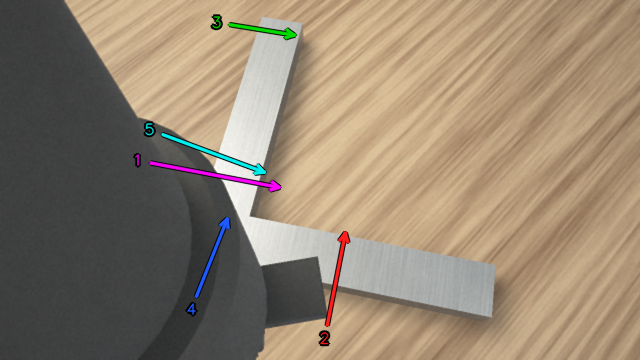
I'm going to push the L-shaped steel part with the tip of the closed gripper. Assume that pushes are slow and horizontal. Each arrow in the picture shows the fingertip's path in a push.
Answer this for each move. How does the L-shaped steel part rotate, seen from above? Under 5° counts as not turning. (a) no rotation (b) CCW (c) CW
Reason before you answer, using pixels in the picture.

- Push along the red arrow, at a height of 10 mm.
Center of mass: (299, 190)
Path: (327, 325) to (345, 233)
Looking along the push, its line passes 26 mm right of the center of mass.
Pushing on the right turns it counterclockwise.
Answer: b
